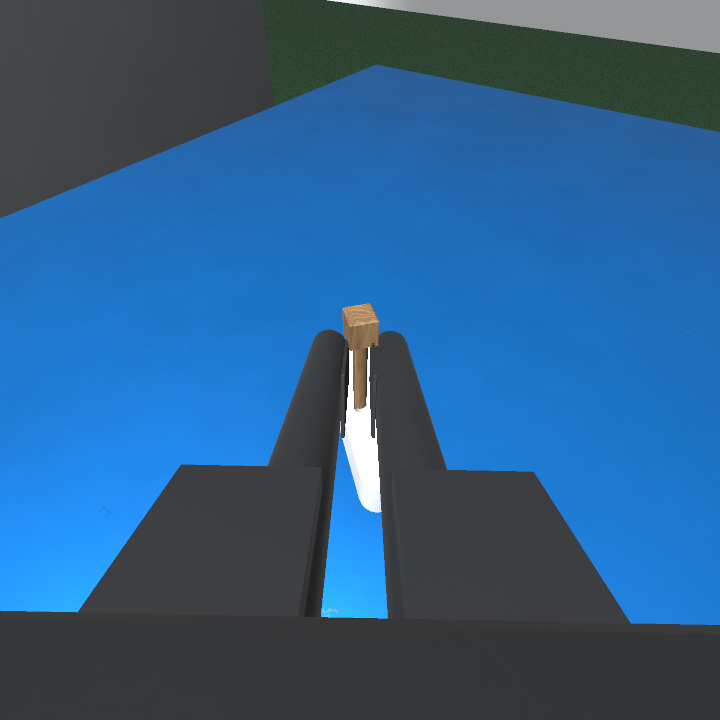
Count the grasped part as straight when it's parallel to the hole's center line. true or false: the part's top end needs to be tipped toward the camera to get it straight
true
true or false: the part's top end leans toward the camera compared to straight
false
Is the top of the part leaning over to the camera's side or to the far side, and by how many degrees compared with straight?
To the far side, 3 degrees.
